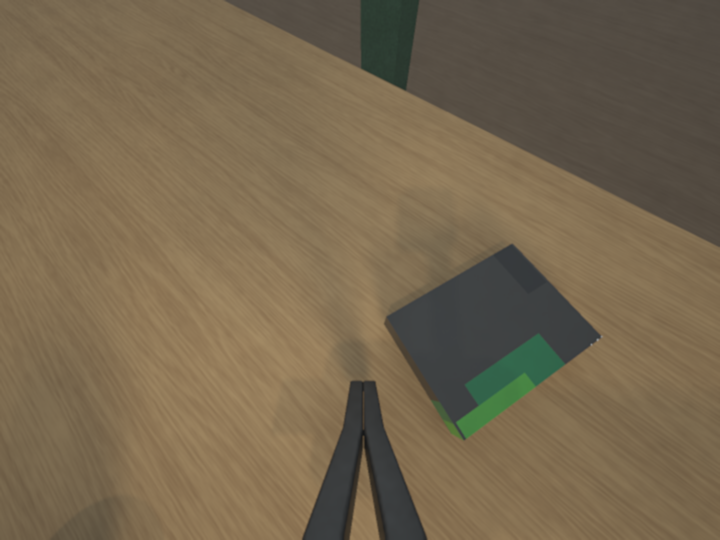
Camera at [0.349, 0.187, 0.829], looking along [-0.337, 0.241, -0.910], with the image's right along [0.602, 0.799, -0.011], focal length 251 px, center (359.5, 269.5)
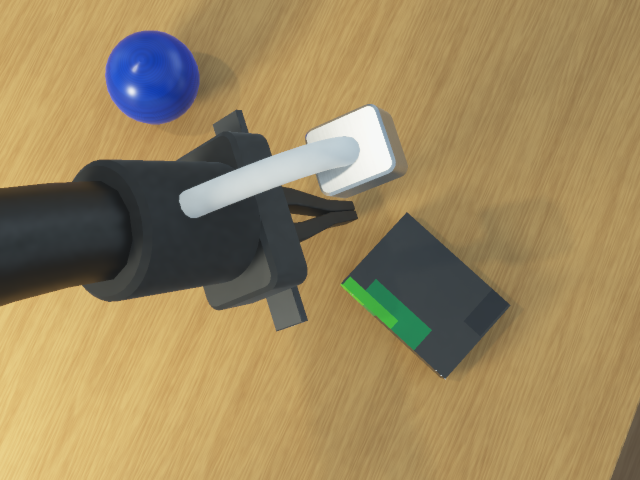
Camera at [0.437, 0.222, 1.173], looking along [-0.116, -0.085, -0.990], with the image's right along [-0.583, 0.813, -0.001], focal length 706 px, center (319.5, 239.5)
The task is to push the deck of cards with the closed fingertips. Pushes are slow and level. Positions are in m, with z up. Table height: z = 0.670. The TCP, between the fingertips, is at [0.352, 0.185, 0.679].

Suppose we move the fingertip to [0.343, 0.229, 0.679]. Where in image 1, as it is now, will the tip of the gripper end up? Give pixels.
[414, 328]

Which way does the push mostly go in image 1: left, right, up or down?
up

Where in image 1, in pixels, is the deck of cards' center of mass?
[484, 329]

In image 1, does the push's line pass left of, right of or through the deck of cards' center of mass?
Left of it

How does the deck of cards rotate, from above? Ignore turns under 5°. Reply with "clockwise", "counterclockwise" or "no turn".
clockwise

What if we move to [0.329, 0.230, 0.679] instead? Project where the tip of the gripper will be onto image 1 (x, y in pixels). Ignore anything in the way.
[399, 308]
